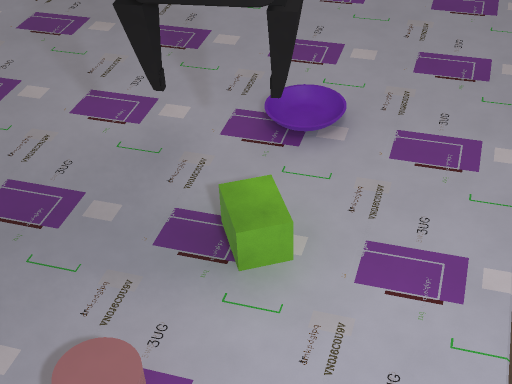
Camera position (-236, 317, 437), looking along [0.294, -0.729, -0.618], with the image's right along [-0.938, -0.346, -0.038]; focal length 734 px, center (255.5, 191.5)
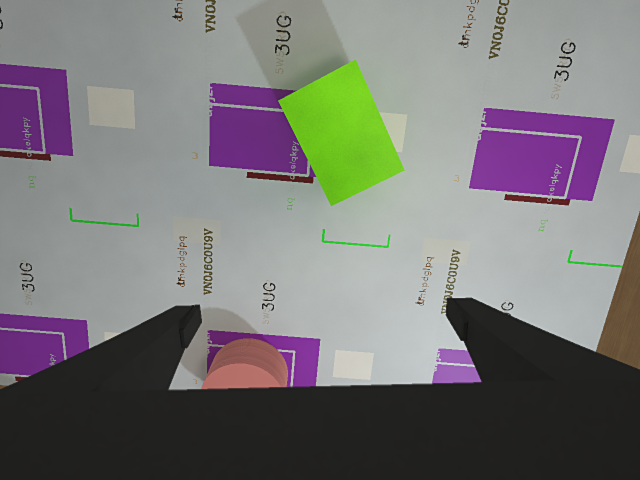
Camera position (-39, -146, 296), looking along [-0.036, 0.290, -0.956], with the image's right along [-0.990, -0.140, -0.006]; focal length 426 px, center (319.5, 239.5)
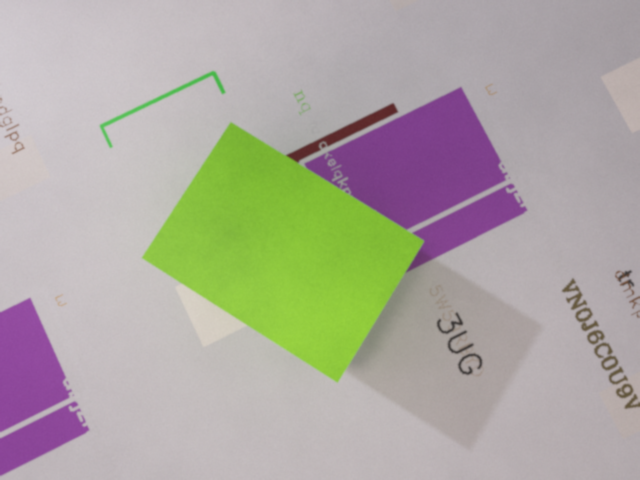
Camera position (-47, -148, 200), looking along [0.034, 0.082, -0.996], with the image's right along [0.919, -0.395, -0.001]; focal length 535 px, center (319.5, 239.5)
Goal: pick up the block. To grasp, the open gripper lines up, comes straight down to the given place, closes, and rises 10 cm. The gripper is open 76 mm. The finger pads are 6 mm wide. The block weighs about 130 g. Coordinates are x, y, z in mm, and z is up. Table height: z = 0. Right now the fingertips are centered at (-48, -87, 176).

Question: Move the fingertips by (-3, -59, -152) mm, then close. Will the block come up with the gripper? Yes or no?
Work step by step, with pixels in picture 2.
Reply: Open fingertips: (279, 114) and (403, 109)
Their height above the table: 24 mm
Way in: clear.
The fingers overlap it by 19 mm from their tips.
Width at the pads: 54 mm
Once gripped, the pads press on it about 20° from head-on.
Weight: about 130 g
Center of mass: (341, 134), 15 mm horizontally from the middle of where it's gripped
The pads can hold that.
Answer: Yes
